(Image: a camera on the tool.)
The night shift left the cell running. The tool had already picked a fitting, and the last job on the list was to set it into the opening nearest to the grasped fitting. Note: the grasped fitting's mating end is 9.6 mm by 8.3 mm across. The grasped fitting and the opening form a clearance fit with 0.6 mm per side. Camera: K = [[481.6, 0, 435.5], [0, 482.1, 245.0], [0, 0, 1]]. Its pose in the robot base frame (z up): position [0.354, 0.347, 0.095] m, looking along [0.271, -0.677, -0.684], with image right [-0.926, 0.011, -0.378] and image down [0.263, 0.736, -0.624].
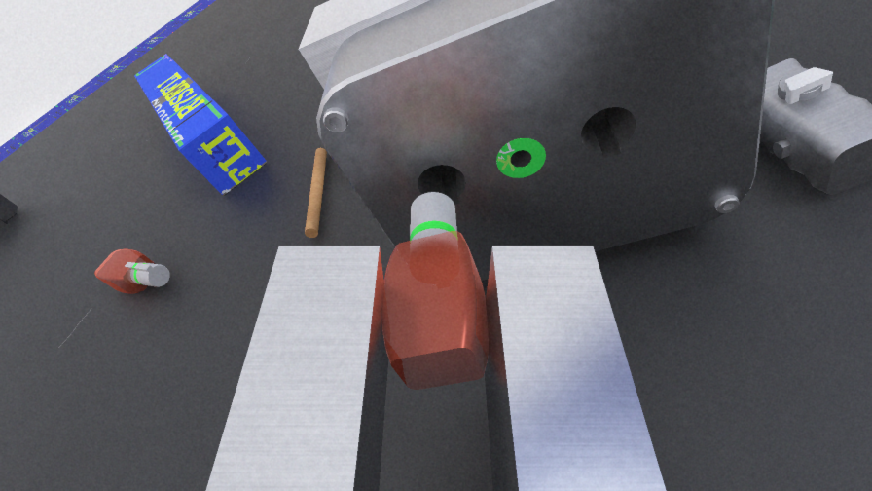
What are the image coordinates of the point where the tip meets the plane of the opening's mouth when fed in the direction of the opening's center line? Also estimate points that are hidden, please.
(432, 184)

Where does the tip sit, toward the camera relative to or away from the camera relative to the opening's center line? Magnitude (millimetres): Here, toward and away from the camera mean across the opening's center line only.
0.1 mm away

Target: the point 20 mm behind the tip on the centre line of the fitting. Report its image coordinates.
(435, 294)

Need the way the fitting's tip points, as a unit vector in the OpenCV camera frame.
[-0.03, -0.74, 0.68]

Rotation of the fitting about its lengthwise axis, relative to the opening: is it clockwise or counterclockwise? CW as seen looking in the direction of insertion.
clockwise

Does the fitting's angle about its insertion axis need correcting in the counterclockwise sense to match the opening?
Yes.

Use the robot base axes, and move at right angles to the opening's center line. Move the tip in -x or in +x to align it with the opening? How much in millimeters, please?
1.7 mm -x

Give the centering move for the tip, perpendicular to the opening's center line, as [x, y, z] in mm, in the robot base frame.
[-1.7, 0.0, -0.5]

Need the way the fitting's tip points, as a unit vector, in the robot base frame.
[0.01, -1.00, 0.01]

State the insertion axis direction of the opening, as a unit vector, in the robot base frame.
[0.00, -1.00, 0.00]

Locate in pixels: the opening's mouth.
(441, 184)

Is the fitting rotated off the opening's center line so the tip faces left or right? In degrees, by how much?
1° left

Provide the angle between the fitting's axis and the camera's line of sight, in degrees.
43

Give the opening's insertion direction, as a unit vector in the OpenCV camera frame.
[-0.01, -0.74, 0.68]

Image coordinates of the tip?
(432, 208)
